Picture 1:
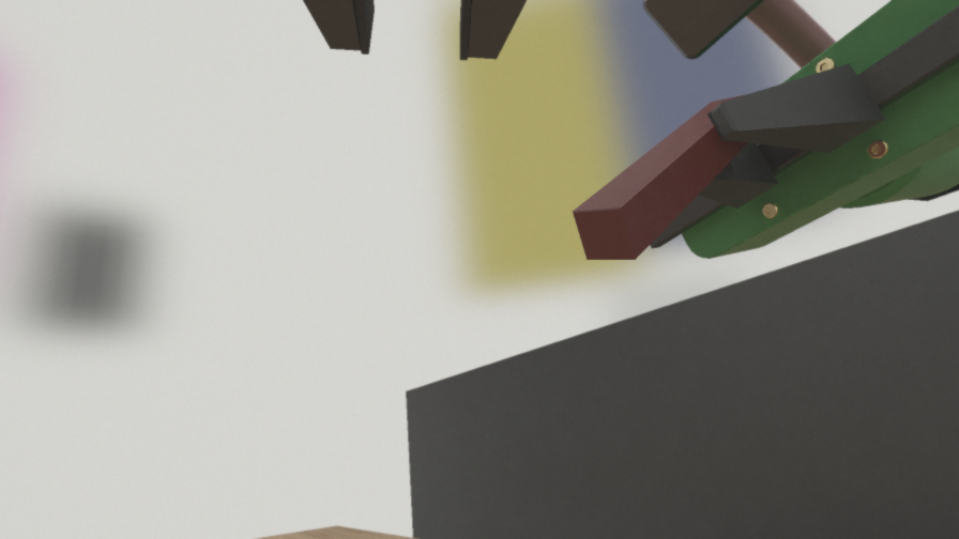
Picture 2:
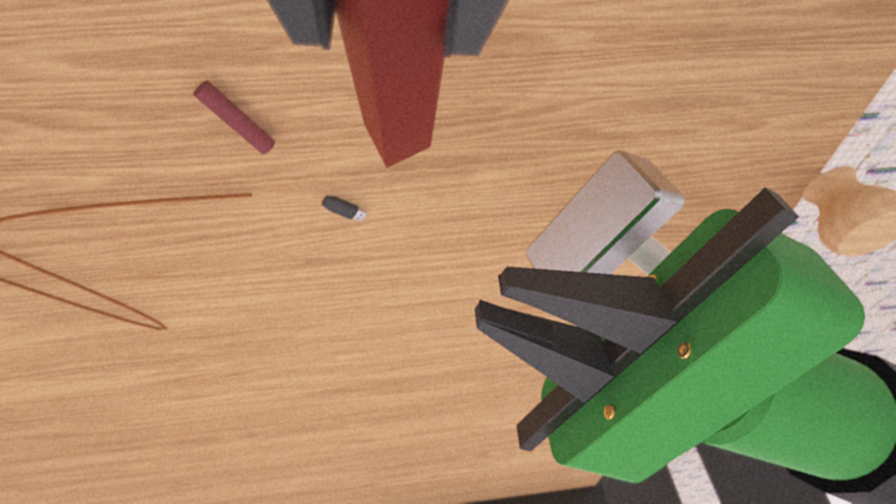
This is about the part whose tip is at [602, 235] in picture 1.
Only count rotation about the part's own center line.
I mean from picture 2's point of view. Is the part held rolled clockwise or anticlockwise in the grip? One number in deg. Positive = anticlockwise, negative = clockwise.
29
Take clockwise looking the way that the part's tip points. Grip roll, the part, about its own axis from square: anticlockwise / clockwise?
anticlockwise
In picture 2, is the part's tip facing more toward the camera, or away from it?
away
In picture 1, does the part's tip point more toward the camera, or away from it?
toward
